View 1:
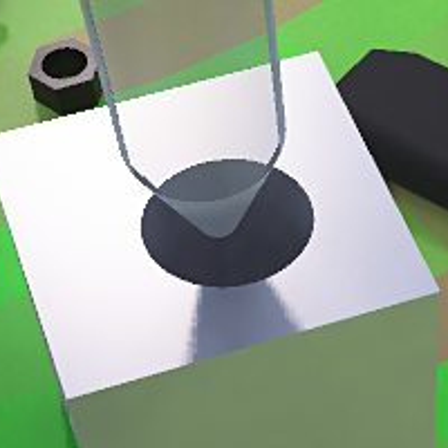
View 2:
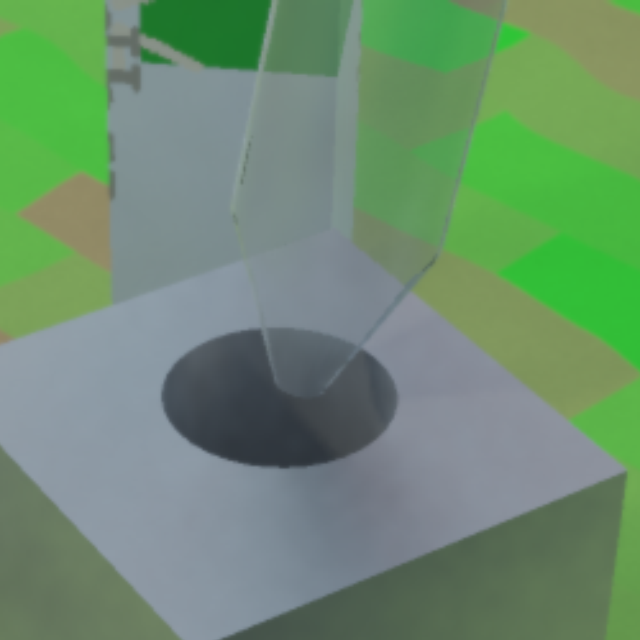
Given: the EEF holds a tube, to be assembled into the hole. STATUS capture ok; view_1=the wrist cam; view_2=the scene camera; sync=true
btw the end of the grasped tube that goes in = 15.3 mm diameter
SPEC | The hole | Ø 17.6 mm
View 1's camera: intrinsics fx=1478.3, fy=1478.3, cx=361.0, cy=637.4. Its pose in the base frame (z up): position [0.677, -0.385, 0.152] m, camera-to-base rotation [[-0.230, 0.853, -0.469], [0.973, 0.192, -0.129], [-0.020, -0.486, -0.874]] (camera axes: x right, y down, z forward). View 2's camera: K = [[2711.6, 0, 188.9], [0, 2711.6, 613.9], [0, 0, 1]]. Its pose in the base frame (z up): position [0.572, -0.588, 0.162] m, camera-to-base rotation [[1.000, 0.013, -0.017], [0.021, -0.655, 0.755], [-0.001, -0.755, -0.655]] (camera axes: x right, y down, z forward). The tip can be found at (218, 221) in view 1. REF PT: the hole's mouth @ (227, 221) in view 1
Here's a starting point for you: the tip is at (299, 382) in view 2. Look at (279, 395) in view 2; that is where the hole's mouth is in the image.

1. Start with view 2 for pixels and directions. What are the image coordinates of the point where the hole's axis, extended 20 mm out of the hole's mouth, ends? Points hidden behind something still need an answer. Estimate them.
(285, 162)

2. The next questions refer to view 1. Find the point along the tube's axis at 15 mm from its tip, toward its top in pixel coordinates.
(200, 121)

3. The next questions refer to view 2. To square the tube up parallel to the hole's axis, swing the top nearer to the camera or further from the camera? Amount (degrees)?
3° nearer

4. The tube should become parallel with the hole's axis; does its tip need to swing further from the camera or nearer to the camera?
further

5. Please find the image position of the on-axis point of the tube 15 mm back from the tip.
(340, 207)

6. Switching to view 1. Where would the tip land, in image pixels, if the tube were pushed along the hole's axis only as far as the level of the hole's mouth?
(219, 231)

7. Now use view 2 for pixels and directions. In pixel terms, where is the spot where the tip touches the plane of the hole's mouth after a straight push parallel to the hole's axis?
(299, 398)

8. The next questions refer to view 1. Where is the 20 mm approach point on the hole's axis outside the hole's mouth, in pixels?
(204, 56)

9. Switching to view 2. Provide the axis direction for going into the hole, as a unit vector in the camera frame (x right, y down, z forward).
[0.00, 0.76, 0.66]

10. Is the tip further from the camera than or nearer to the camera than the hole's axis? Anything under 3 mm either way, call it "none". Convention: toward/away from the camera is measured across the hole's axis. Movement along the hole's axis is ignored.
none

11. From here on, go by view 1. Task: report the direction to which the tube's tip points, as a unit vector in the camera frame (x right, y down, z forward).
[0.02, 0.33, 0.94]

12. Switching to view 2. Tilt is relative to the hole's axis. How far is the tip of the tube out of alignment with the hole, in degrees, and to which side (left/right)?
10 degrees, left

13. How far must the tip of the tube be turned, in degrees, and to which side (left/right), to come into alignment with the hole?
10 degrees, right

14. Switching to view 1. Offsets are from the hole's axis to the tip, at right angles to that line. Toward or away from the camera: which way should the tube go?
Away from the camera
